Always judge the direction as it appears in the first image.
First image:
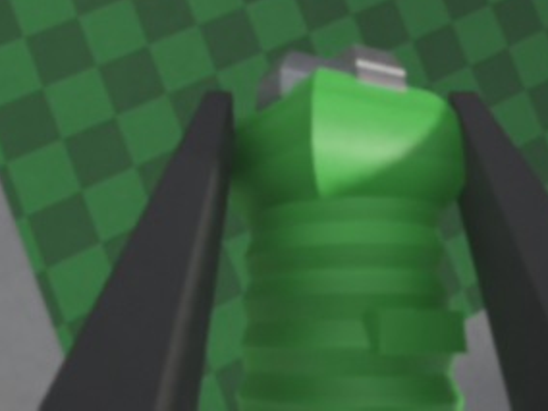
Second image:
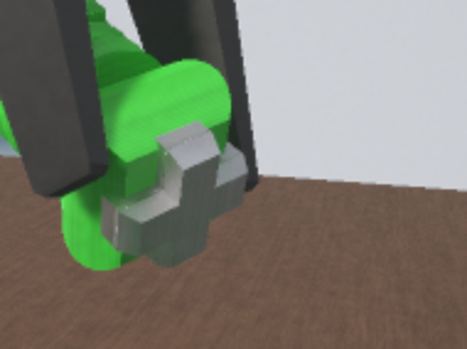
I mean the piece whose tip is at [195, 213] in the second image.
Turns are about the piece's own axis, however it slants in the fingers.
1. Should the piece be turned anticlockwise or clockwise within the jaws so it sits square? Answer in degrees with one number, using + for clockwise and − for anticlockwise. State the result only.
-30

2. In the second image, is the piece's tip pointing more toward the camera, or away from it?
Toward

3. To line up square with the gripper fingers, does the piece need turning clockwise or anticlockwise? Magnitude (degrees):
Anticlockwise, 30°
